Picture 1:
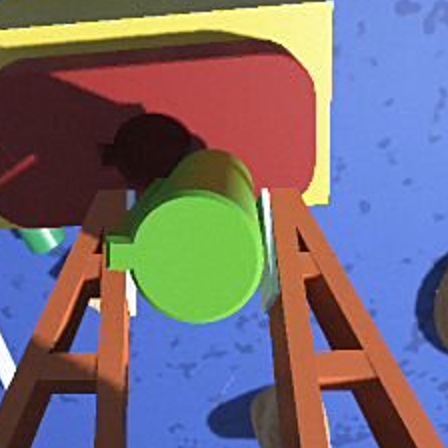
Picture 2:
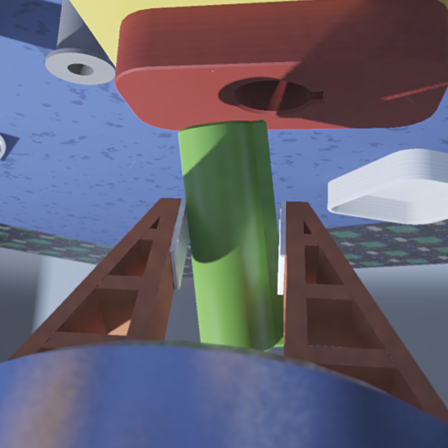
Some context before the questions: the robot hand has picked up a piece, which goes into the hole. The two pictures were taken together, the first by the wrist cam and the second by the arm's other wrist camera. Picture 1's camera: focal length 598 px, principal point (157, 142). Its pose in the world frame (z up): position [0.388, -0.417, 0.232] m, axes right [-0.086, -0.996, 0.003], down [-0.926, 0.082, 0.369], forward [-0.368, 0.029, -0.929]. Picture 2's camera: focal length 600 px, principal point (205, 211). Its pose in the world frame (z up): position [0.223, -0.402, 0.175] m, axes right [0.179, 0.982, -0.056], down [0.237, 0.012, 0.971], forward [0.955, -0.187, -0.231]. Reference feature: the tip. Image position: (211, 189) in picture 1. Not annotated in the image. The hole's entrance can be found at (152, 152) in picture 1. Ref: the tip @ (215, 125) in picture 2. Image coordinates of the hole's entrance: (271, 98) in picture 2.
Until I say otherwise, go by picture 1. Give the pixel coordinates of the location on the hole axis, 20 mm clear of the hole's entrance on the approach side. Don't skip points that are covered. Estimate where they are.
(151, 198)
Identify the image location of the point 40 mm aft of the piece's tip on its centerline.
(197, 244)
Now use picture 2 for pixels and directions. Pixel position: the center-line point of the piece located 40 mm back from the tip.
(236, 317)
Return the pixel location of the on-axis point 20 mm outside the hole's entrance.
(268, 189)
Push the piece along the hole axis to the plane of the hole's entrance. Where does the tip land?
(217, 89)
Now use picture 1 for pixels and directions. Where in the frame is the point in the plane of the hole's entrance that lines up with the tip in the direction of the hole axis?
(207, 171)
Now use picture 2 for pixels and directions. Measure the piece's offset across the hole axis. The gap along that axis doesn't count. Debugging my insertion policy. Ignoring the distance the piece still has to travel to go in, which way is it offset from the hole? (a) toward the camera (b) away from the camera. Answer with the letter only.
a
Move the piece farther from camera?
Yes
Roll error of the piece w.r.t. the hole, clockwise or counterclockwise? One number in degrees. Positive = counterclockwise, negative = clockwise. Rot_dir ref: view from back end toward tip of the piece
-4
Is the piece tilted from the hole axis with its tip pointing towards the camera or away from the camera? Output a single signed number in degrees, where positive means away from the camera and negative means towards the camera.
-16
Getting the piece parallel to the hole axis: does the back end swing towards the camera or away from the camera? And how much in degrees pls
towards, 16°
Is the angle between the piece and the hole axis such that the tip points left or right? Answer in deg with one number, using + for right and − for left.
-9
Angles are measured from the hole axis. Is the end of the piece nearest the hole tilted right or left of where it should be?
left
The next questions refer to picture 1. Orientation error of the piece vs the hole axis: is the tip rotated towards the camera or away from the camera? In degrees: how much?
away, 17°
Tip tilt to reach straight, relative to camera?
17° toward the camera.
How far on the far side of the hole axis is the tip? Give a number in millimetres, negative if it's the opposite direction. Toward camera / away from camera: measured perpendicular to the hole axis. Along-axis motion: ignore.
5.4
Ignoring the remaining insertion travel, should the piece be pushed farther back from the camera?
No.
